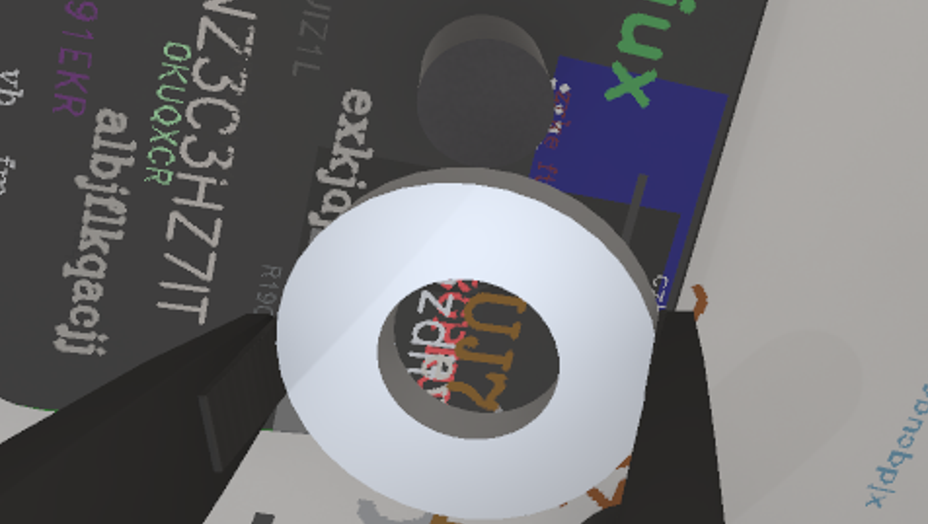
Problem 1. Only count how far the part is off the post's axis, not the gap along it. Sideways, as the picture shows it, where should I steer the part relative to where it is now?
Further right
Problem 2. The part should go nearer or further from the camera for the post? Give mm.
Nearer, 18 mm.
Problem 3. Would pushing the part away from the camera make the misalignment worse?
Yes
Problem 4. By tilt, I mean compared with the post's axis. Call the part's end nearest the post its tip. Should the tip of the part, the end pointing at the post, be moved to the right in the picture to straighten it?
No
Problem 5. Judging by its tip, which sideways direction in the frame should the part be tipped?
Left
